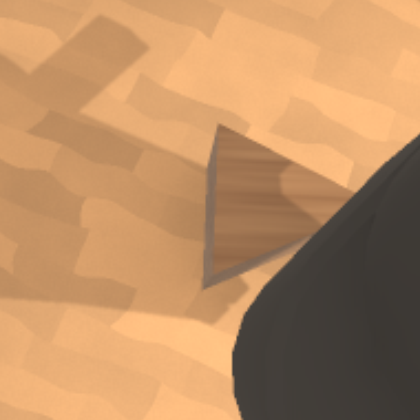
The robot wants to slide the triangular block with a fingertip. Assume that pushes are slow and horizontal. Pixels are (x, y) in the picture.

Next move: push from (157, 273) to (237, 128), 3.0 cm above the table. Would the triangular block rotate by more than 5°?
Yes.
